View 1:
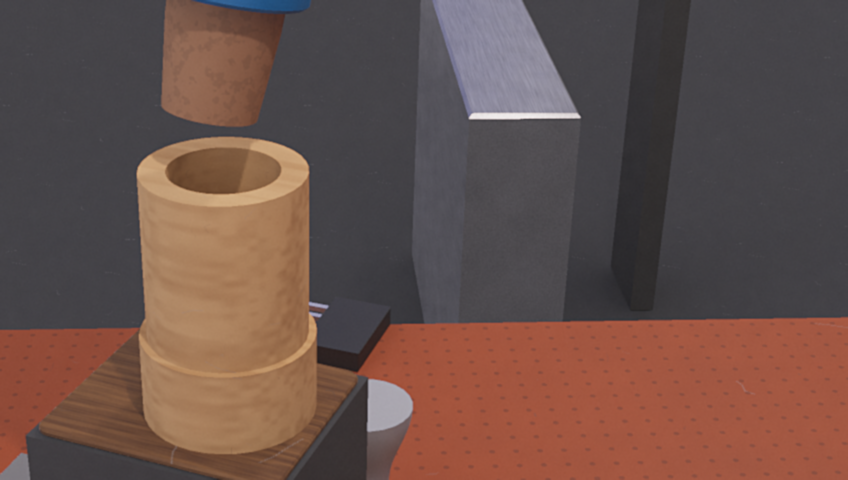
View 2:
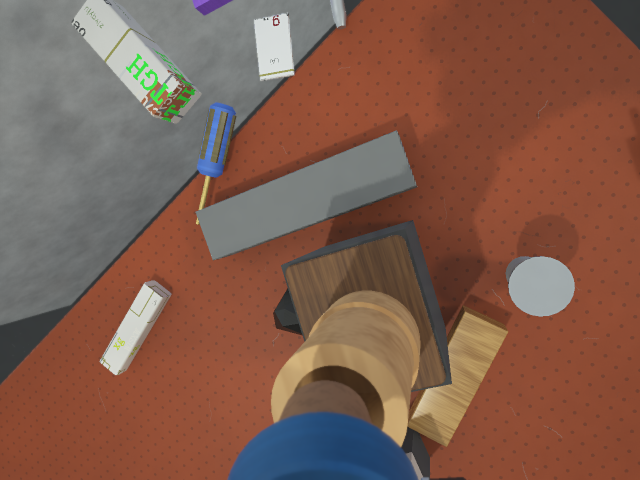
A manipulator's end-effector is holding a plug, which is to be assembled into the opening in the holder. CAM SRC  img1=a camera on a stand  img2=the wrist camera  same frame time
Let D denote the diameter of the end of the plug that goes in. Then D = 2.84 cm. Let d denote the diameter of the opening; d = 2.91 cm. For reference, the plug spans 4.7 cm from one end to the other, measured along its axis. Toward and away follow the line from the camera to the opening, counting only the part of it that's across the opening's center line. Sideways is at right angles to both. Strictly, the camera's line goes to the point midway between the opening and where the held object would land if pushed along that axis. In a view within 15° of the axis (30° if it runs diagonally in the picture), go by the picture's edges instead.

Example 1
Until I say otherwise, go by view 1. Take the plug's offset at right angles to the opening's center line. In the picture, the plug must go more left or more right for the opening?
More right

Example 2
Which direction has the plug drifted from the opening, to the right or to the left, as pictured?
It has drifted to the left.

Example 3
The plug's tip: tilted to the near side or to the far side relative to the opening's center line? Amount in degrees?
8° to the near side

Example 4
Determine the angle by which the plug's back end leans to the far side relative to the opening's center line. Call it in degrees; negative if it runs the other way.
8

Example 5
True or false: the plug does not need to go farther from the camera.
True

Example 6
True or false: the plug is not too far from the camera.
False

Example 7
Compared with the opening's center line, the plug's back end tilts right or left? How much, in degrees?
10° right

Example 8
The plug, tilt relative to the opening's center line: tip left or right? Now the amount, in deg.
10° left
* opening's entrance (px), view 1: (223, 170)
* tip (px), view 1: (209, 112)
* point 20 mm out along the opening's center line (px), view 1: (221, 95)
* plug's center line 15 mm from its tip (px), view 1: (218, 53)
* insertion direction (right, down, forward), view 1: [-0.04, 0.89, 0.45]
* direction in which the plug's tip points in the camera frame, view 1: [-0.20, 0.93, 0.30]
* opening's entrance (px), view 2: (336, 411)
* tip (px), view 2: (325, 421)
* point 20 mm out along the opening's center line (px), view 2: (320, 447)
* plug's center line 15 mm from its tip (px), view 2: (324, 455)
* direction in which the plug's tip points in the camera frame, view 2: [0.02, -0.14, 0.99]
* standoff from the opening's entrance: 14.5 mm
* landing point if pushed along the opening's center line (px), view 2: (336, 398)
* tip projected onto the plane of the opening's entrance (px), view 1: (211, 165)
